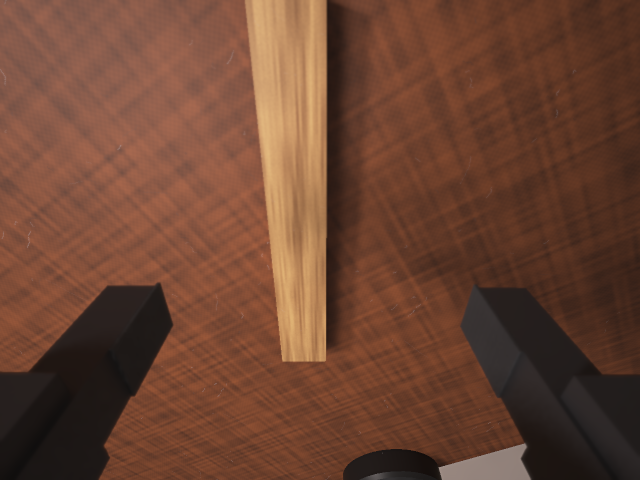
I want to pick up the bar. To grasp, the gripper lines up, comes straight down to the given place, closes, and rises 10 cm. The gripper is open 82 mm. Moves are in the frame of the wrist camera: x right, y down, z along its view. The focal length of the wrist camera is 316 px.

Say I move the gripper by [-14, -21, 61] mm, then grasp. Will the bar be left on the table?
Yes

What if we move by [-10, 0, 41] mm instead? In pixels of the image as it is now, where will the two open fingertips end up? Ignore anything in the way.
[192, 283] and [395, 284]

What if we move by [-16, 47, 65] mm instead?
[199, 375] and [370, 375]

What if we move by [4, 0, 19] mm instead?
[206, 292] and [452, 294]

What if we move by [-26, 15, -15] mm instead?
[18, 387] and [382, 388]

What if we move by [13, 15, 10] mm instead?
[225, 348] and [493, 349]

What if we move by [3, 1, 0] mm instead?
[176, 307] and [475, 309]

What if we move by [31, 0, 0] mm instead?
[280, 304] and [578, 306]
